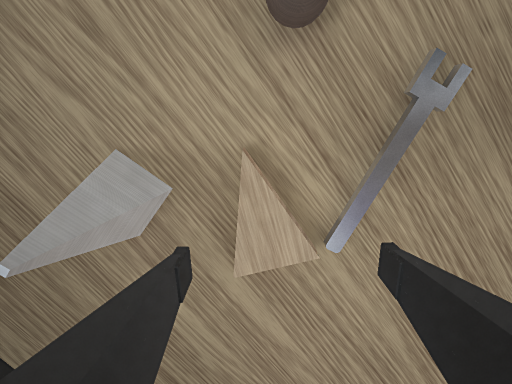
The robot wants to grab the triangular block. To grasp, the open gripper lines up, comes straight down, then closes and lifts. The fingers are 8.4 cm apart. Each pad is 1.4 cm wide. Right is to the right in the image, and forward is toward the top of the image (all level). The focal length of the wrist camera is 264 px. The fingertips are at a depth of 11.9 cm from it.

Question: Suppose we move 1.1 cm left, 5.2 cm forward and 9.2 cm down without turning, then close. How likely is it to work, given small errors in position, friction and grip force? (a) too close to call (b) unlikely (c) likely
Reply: b

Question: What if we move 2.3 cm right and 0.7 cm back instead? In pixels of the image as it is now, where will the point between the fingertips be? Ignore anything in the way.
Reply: (334, 274)

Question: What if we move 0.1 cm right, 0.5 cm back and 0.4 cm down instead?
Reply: (285, 266)

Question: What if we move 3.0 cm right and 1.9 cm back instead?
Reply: (346, 296)

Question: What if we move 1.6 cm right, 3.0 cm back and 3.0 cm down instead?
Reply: (305, 280)
